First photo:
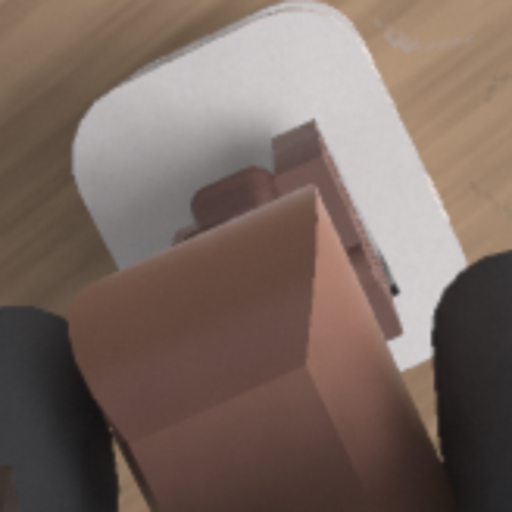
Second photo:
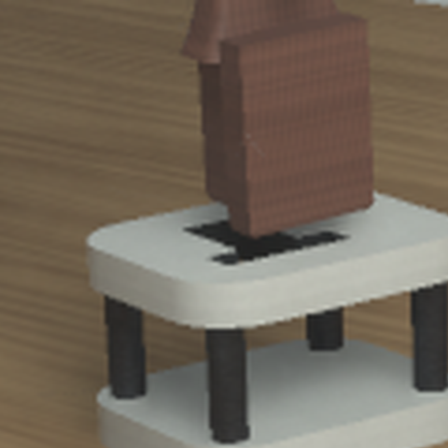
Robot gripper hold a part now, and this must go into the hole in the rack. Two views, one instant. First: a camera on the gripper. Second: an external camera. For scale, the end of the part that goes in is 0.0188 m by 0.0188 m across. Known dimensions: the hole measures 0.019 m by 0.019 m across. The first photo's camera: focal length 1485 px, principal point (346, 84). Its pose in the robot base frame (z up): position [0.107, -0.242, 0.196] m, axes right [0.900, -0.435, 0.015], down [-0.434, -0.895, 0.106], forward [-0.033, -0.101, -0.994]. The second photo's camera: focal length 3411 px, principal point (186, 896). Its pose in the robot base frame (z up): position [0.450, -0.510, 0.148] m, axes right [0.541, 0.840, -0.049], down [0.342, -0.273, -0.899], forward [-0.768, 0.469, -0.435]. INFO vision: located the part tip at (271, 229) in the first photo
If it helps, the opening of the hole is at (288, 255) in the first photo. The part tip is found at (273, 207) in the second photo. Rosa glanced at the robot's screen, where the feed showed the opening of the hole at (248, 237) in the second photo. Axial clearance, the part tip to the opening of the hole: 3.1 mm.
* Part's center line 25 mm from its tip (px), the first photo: (272, 289)
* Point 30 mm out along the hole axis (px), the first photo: (280, 327)
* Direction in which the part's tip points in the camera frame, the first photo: [-0.05, -0.12, 0.99]
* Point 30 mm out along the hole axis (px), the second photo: (239, 1)
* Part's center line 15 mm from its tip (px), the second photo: (267, 92)
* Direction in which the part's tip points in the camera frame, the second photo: [0.06, 0.88, 0.47]
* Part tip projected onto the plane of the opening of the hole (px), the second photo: (274, 231)
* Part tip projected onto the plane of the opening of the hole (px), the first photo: (272, 224)

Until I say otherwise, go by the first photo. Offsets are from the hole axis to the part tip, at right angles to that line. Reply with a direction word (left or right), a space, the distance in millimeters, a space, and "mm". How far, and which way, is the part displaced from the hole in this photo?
left 1.8 mm

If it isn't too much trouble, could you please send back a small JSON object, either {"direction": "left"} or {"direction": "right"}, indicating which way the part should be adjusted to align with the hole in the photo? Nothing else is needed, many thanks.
{"direction": "right"}

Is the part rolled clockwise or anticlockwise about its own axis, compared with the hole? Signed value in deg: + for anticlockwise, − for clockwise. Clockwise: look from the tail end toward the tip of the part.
-2

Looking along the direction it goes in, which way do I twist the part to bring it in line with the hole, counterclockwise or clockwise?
Twist it 2° counterclockwise.

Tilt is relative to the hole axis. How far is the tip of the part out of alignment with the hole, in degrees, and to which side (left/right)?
2 degrees, left

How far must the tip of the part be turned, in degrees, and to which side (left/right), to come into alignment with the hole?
2 degrees, right

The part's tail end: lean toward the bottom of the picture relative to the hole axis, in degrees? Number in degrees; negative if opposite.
+1

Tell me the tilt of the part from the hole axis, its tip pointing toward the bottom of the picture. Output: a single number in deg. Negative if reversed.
-1

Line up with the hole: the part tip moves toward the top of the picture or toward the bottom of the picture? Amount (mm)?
3.6 mm down

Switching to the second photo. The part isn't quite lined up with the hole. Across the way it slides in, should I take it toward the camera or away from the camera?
toward
